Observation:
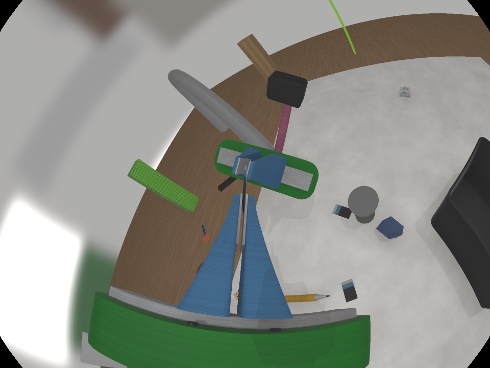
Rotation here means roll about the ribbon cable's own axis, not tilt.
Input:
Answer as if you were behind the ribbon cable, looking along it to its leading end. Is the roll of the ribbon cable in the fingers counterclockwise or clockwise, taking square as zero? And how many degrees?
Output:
counterclockwise, 6 deg
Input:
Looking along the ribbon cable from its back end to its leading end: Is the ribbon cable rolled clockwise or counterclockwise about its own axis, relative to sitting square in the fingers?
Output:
counterclockwise
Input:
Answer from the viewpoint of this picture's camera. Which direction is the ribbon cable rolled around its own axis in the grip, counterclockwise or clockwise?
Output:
counterclockwise
